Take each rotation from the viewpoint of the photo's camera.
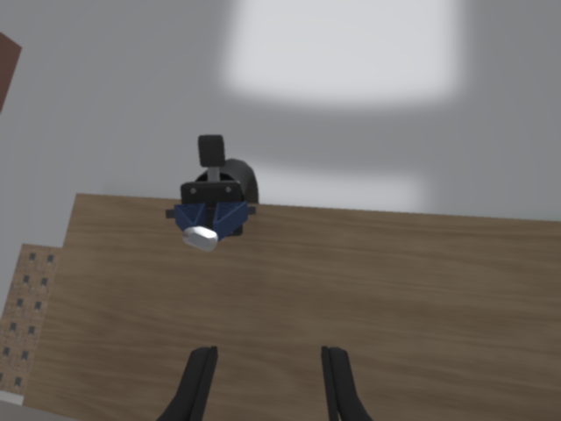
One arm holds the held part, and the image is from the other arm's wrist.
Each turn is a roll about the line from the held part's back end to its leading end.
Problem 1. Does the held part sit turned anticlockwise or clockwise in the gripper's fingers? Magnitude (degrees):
clockwise, 26 degrees
